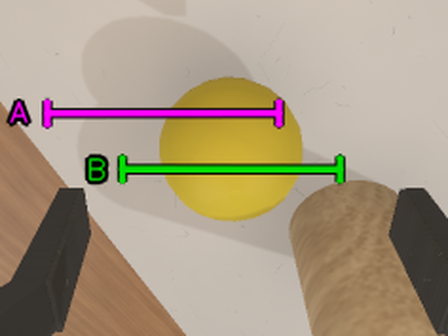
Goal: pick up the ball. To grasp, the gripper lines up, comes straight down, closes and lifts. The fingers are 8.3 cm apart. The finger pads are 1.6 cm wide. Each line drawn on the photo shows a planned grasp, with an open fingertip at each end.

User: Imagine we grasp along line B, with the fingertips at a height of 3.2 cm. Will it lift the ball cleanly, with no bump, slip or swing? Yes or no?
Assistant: Yes
